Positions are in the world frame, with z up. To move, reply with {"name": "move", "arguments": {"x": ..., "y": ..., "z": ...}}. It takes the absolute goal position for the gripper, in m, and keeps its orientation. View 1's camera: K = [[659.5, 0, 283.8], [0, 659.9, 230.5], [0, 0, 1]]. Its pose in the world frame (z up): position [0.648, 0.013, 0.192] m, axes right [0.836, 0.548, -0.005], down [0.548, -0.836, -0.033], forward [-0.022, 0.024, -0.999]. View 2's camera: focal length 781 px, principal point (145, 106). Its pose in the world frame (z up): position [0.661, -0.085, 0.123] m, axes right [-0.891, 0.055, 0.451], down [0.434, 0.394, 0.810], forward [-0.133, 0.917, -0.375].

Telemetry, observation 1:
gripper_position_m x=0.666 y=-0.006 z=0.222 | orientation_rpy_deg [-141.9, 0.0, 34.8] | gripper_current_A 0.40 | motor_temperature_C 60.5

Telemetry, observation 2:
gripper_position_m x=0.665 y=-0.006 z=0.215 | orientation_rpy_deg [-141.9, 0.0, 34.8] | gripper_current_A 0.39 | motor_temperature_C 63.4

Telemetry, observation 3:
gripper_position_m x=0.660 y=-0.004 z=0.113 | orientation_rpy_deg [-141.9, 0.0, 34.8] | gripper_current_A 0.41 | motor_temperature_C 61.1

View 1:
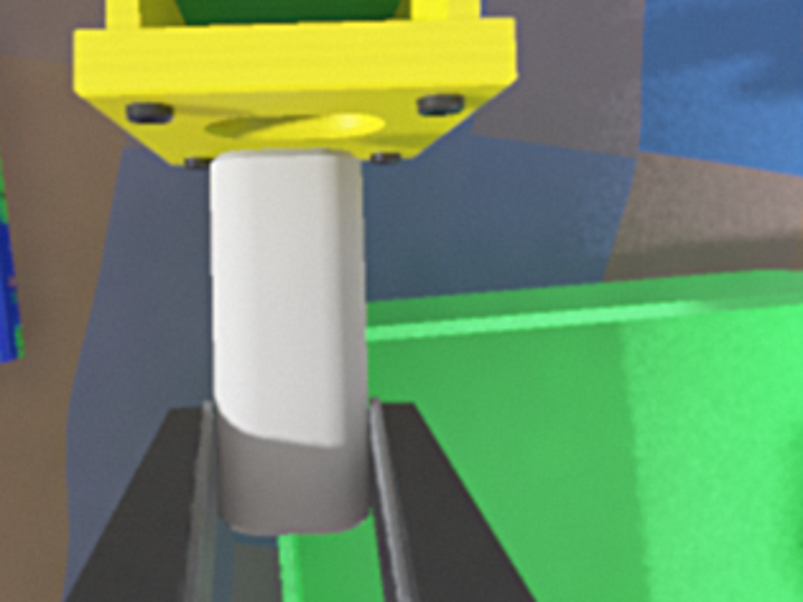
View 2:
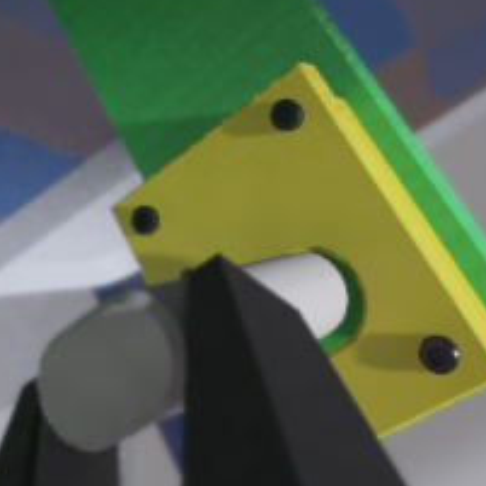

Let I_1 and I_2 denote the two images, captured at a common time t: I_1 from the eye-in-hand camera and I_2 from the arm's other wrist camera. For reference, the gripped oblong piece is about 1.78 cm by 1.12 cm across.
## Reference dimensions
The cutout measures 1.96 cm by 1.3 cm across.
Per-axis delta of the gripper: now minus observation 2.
x=-0.005 y=0.002 z=-0.102
